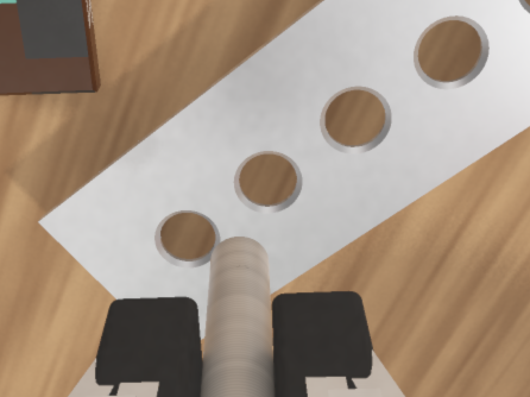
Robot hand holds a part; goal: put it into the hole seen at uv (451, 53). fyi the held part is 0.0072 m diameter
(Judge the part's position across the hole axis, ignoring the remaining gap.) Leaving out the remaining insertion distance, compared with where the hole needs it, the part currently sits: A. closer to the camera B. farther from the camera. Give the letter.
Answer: B
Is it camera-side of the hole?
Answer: No.
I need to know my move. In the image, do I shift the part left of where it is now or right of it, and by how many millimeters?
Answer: Right of it, 34.0 mm
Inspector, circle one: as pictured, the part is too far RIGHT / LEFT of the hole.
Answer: Left
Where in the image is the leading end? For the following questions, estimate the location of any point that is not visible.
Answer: [239, 258]
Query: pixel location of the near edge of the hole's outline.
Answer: [444, 23]
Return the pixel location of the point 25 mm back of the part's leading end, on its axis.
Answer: [237, 387]
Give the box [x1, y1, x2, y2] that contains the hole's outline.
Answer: [419, 21, 483, 84]
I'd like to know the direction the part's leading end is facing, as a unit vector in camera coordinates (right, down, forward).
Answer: [0.03, -0.48, 0.88]
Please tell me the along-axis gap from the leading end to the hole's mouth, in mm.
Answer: 26.1 mm
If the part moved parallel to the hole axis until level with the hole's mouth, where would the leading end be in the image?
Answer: [240, 173]
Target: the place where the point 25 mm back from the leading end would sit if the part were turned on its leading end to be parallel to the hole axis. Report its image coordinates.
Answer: [237, 387]
